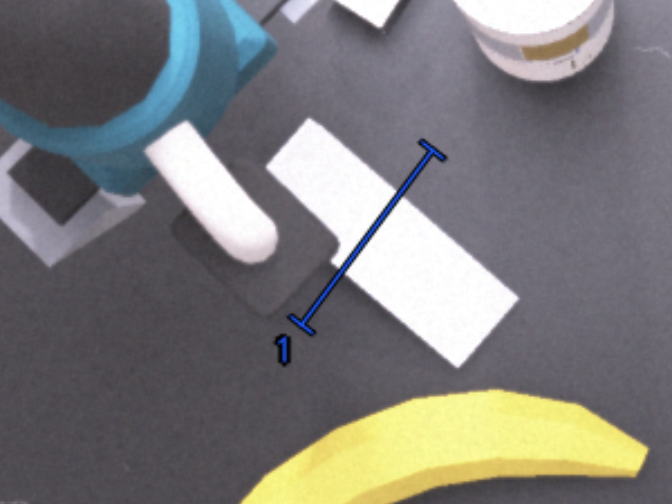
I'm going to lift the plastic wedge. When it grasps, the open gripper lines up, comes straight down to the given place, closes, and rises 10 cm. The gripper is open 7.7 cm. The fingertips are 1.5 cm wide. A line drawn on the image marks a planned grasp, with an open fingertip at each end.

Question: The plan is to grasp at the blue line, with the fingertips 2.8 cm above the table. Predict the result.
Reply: The fingers miss it, and close on air.
